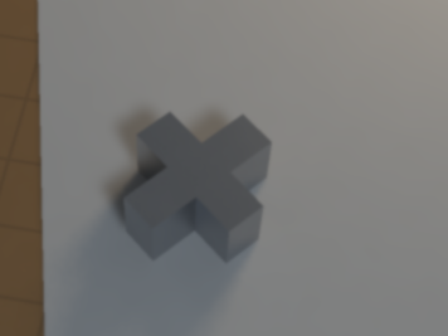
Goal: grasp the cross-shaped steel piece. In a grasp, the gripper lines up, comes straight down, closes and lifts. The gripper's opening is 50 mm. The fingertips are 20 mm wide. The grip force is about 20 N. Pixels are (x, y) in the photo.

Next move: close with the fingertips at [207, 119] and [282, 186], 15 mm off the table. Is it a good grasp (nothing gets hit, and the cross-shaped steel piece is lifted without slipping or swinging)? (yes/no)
yes
